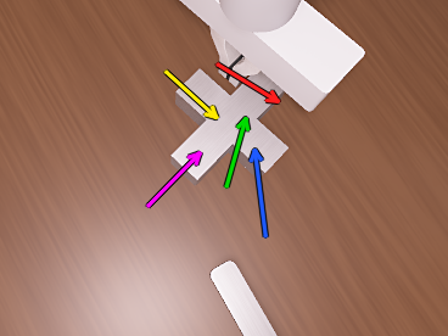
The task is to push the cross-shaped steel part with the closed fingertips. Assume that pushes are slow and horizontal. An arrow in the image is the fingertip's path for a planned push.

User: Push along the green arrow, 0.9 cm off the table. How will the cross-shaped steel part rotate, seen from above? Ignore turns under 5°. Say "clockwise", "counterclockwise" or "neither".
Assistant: counterclockwise

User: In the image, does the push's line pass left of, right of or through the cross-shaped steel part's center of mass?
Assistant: Right of it

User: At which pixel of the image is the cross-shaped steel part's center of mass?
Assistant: (229, 124)

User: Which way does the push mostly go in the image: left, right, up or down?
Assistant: up

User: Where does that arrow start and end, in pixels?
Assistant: From (226, 186) to (245, 118)
